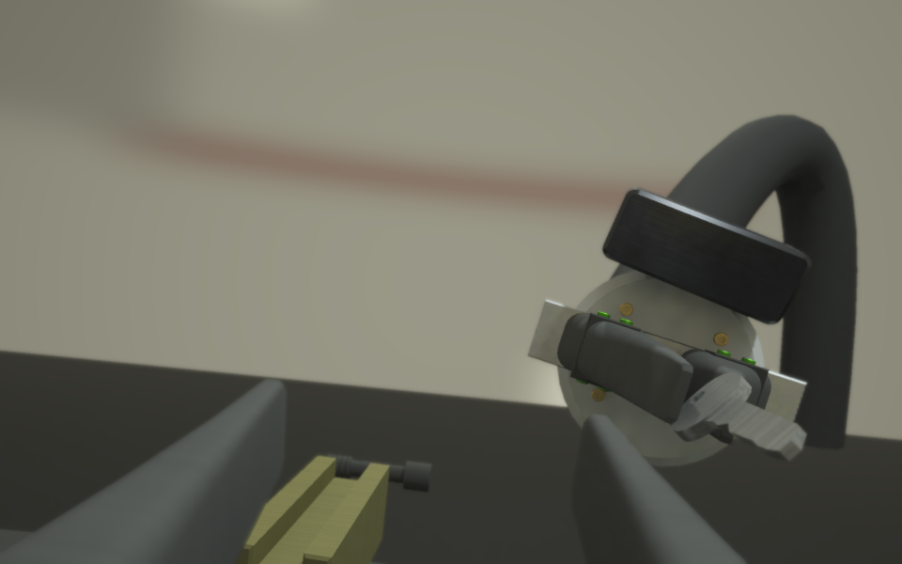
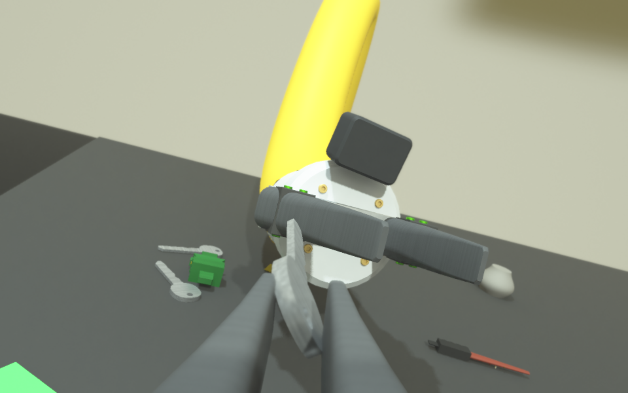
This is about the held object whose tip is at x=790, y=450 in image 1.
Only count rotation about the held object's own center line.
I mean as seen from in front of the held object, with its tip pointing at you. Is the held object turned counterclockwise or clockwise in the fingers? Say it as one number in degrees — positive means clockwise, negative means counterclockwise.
29

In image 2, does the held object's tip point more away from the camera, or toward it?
away

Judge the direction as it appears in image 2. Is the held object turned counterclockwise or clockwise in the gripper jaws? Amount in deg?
counterclockwise, 29 degrees

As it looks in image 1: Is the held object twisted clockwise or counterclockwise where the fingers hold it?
clockwise

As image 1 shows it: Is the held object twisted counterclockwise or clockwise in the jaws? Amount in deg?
clockwise, 29 degrees
